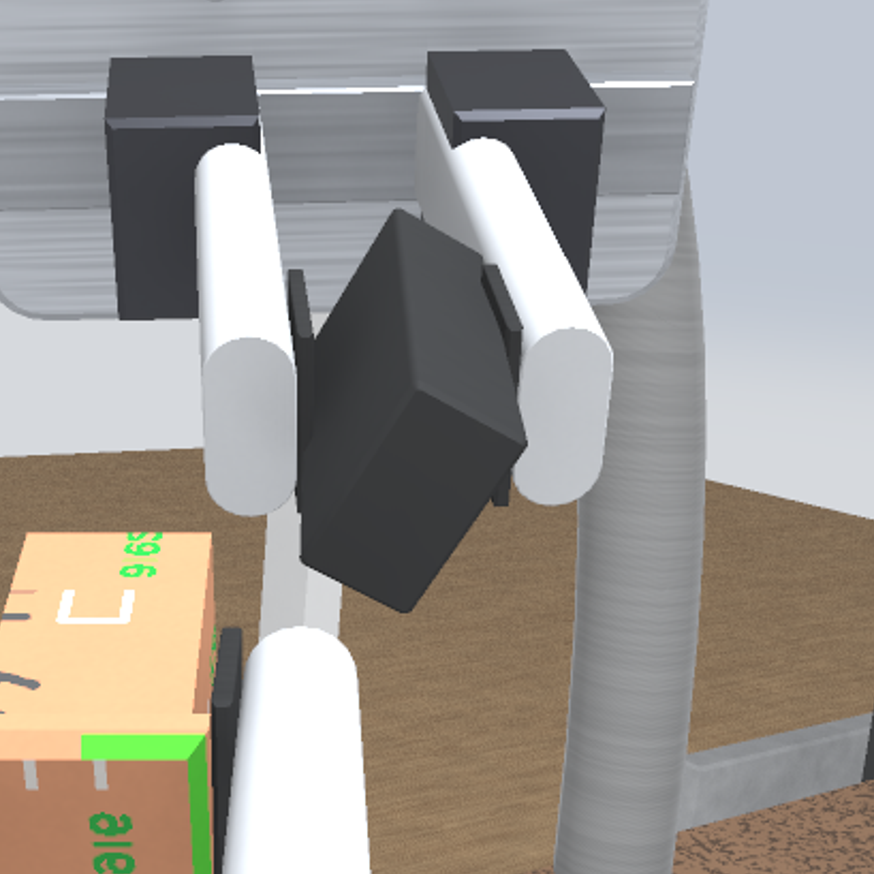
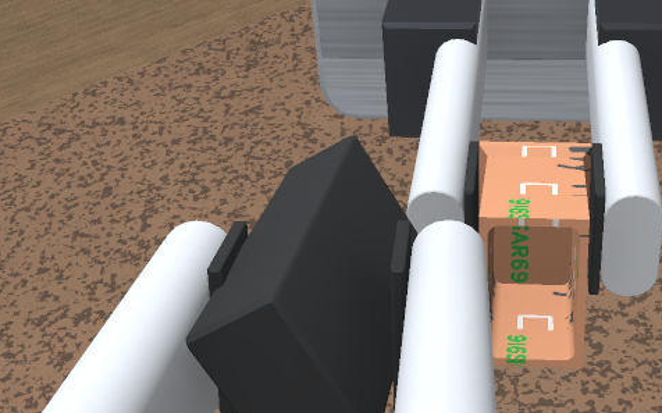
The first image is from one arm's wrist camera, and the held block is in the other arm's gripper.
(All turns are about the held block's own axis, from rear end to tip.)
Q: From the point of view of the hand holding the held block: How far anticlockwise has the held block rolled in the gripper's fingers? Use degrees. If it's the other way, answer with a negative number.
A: +30

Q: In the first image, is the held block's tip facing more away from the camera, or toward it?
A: Toward

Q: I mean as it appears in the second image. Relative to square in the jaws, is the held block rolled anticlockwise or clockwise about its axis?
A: Anticlockwise

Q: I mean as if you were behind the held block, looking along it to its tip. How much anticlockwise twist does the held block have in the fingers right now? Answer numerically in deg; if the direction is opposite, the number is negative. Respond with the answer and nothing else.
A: +30
